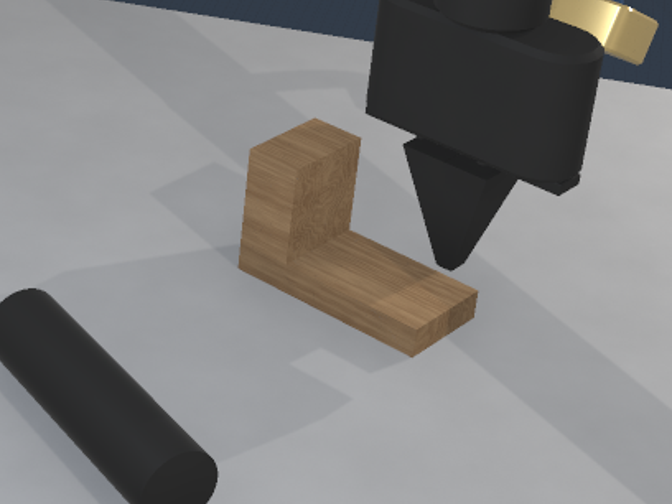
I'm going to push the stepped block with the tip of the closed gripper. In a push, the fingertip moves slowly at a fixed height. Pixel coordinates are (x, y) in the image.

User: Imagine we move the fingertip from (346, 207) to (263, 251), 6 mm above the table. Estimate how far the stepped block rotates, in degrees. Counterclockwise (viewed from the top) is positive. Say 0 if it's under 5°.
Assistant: 40
